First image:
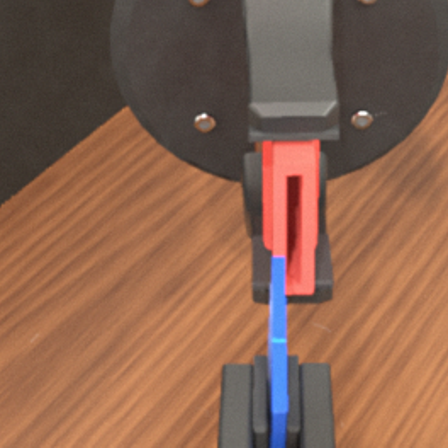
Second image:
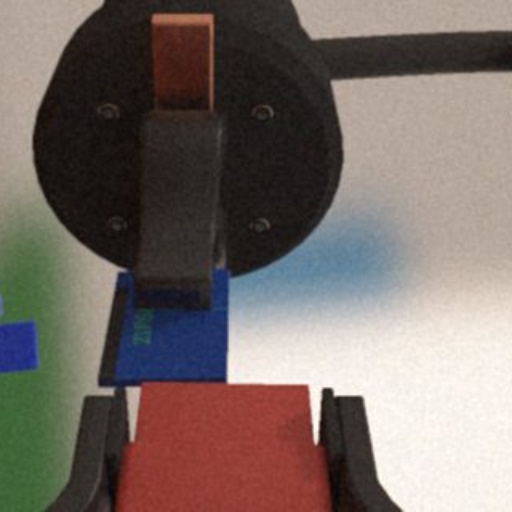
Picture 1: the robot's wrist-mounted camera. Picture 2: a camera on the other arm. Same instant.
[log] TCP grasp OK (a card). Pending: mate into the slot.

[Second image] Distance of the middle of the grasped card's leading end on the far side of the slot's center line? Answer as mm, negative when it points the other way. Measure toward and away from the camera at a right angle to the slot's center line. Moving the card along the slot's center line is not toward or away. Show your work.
The second image: leading end at (162,383), slot at (225,398)
The first image: leading end at (275,308), slot at (293,231)
Let g be the gap along the axis, d the offset away from the second image's camera, and s the offset to the right in the second image
s ≈ -11.4 mm
In the second image it looks 2.4 mm out along the axis: 0.74 g - 0.67 d - 0.03 s = 2.4
In the first image it looks -4.1 mm across the axis (right is positive): -1.0 d = -4.1
Solving: g = 6.5 mm, d = 4.1 mm
Final answer: 4.1
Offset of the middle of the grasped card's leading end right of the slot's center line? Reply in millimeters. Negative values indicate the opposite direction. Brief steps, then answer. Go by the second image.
Leading end at (162,383), slot at (225,398)
Gap along the axis ≈ 6.5 mm
Pushed straight in, it lands at (159,411)
Its miss has a component of 64.6 px left
Scale that way ≈ 5.68 px/mm
Offset = 64.6 / 5.68 = 11.4 mm
Final answer: -11.4
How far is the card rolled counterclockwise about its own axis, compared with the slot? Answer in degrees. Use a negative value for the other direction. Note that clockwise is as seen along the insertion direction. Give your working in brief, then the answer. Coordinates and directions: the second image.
Across its leading end, its midline runs from (97,384) to (227,381)
Matched to the slot, that would run from (97,382) to (227,383)
So it's rolled about 3° clockwise
Final answer: -3
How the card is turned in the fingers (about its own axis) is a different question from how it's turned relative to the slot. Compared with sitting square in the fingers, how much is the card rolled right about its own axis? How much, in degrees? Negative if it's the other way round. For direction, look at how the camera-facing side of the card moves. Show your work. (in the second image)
Across its leading end, its midline runs from (97,384) to (227,381)
Square in the fingers, that would run from (97,382) to (227,383)
So it's rolled about 3° left
Final answer: -3
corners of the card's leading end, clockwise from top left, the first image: (272,255), (284,255), (278,357), (267,357)
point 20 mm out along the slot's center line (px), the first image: (299,315)
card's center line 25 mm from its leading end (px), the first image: (276,428)
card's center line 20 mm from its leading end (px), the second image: (169,310)
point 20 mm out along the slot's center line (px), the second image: (226,318)
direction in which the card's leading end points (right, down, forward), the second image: [-0.01, 0.49, -0.87]
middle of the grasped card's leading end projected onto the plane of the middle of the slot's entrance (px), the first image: (274,282)
